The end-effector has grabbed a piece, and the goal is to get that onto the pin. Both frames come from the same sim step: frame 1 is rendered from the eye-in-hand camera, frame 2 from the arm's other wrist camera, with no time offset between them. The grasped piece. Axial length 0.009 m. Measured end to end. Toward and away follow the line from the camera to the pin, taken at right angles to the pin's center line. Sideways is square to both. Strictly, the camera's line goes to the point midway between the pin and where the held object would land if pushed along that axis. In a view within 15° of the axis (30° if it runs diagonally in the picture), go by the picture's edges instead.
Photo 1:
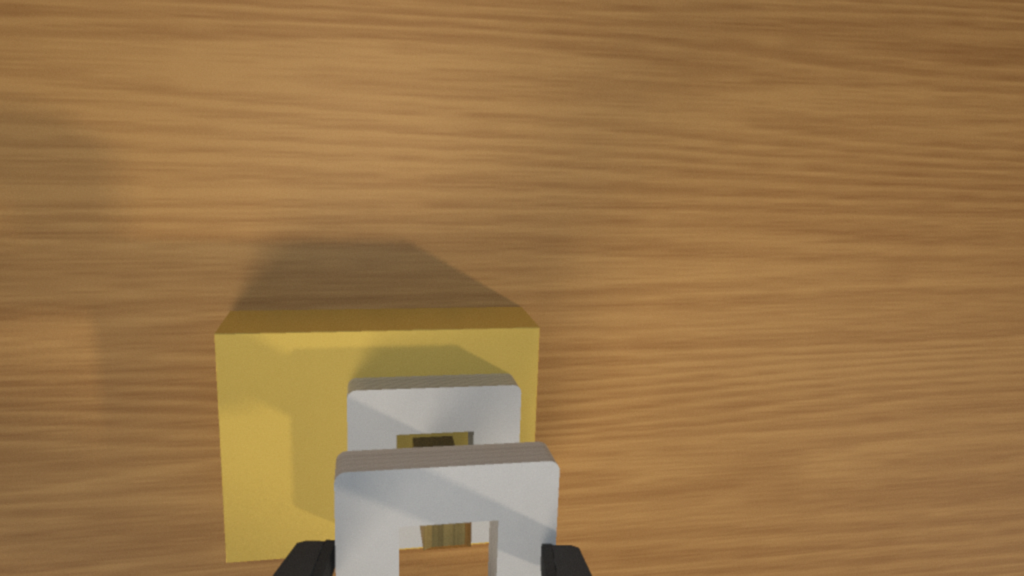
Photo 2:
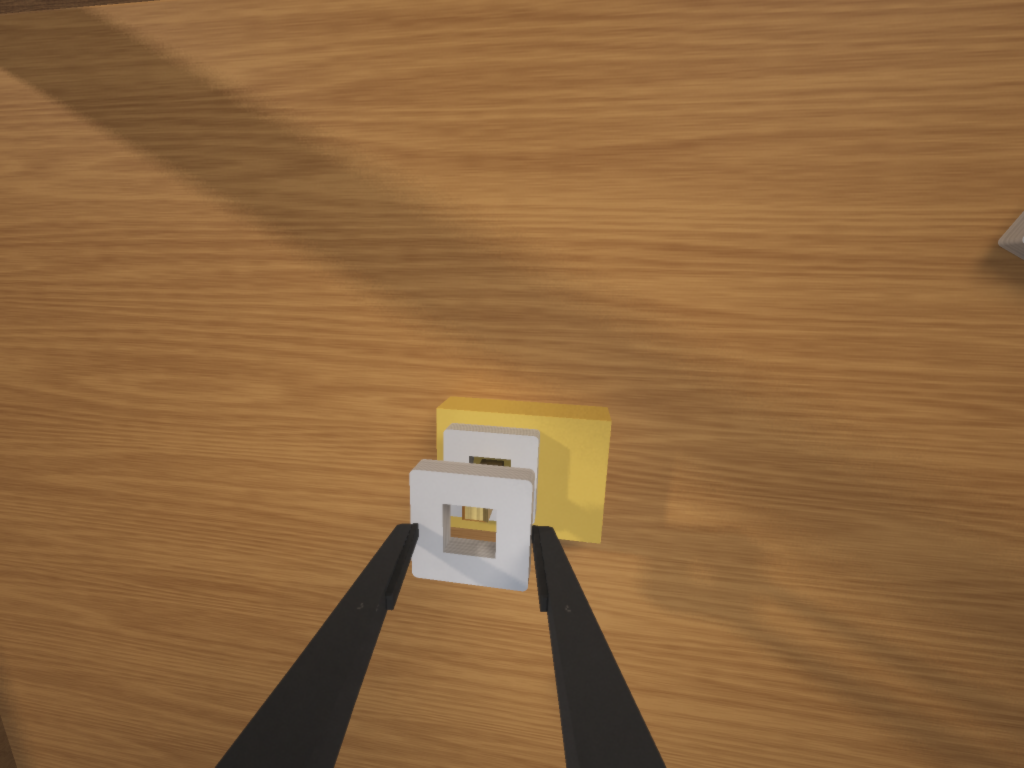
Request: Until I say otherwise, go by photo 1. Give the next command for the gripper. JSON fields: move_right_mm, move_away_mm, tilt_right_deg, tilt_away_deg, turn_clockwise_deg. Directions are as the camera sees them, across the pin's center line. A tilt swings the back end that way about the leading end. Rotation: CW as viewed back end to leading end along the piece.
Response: {"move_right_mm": 1.4, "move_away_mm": 0.1, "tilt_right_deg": 0, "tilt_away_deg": 0, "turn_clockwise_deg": 0}
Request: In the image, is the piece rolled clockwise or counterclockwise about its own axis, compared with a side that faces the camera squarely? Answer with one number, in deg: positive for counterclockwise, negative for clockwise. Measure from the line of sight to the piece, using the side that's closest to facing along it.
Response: -11
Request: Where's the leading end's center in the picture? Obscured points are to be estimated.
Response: (443, 541)
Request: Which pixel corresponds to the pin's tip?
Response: (448, 530)
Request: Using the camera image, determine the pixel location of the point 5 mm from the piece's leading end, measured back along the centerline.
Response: (446, 556)
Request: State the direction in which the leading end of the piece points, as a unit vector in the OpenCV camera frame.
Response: [-0.19, -0.21, 0.96]
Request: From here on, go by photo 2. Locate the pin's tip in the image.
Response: (473, 511)
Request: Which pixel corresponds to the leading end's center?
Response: (475, 516)
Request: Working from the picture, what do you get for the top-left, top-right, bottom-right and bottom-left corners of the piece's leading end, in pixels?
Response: (419, 458), (535, 468), (530, 574), (421, 560)
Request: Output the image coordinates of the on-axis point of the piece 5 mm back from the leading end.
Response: (472, 524)
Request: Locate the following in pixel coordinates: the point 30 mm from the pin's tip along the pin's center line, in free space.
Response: (449, 566)
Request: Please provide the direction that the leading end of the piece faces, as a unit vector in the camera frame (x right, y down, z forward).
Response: [0.14, -0.22, 0.97]
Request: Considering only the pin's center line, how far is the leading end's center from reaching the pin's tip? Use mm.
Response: 4 mm
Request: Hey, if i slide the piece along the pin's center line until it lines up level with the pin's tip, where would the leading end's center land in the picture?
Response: (477, 511)
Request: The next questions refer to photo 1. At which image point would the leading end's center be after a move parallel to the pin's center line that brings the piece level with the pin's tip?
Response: (441, 532)
